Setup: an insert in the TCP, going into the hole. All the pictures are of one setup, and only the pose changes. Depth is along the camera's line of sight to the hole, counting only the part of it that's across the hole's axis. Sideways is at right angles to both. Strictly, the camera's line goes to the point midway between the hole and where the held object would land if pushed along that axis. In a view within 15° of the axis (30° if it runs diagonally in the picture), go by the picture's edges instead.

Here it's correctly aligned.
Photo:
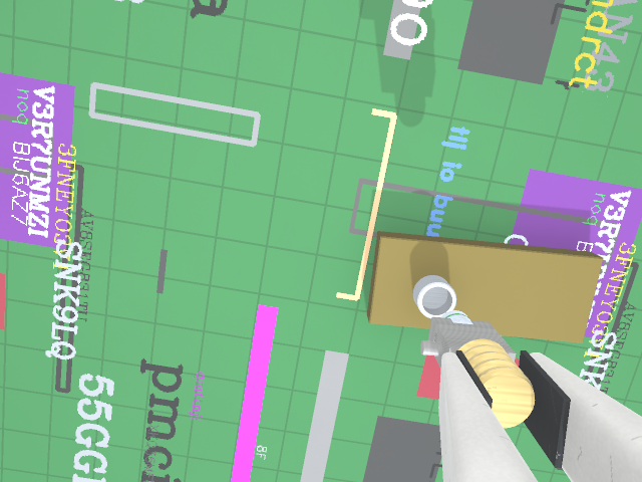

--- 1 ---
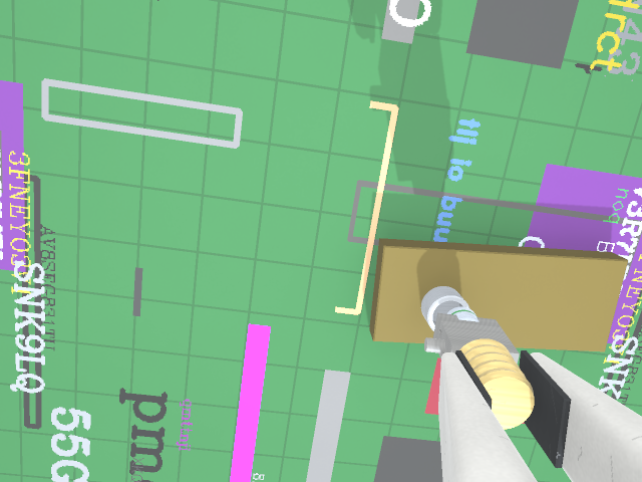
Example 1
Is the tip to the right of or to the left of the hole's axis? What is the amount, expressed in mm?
Right, 1.7 mm
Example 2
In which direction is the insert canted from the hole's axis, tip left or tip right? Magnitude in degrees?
Right, 4.3°
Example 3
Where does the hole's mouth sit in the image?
(449,316)

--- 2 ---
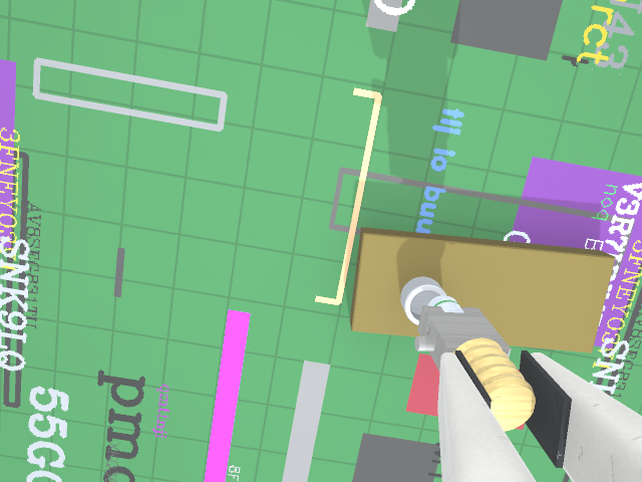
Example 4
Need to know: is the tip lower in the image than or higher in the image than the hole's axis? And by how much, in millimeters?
0.0 mm
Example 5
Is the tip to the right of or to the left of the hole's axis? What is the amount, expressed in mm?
Right, 3.5 mm
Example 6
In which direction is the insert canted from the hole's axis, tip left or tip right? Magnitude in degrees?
Left, 6.6°
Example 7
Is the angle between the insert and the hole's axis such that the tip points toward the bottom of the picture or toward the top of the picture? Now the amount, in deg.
Up, 9.8°
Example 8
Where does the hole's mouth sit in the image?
(427,306)

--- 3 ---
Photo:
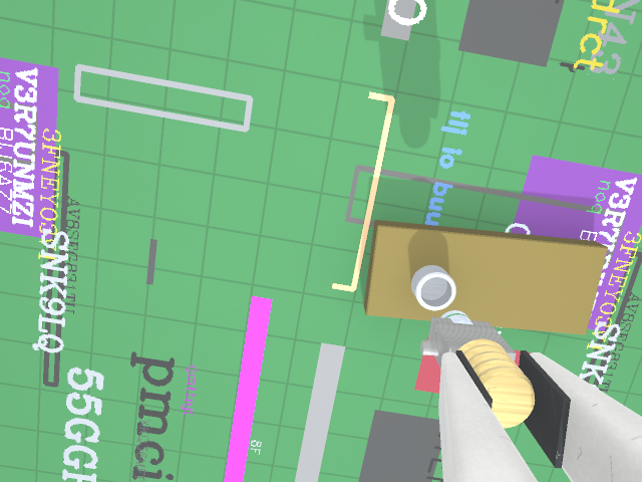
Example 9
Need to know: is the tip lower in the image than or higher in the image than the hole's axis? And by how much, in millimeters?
Lower, 4.5 mm
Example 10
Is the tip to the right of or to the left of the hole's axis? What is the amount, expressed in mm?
Right, 1.5 mm
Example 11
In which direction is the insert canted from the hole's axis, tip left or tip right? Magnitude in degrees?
Right, 0.2°
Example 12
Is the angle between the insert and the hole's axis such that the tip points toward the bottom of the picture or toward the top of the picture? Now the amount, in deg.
Down, 0.9°
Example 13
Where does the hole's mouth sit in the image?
(436,292)

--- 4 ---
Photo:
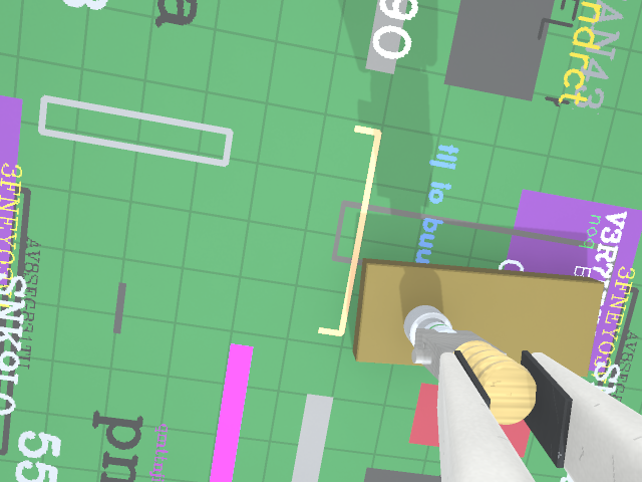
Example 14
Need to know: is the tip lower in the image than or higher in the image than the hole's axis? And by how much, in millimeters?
0.0 mm
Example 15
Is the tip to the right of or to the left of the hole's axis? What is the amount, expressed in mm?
0.0 mm
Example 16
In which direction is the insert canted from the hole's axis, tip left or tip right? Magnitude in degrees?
Left, 5.2°
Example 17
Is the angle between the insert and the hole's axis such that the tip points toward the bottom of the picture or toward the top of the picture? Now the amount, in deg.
Down, 2.2°
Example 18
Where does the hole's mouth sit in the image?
(431,334)

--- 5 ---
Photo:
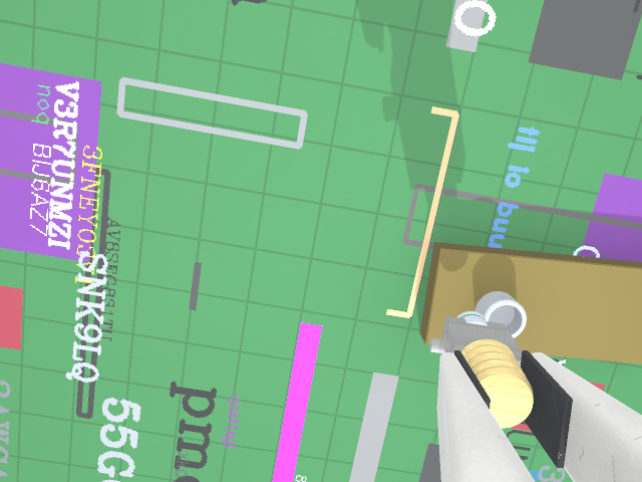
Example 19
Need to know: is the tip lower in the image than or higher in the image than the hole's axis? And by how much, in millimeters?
Lower, 0.1 mm
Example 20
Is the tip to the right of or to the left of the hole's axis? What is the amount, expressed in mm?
Left, 11.4 mm
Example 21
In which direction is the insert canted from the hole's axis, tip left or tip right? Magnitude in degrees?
Right, 7.7°
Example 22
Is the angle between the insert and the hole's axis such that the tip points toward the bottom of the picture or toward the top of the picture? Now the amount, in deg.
Down, 0.2°
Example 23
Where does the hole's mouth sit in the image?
(505,321)
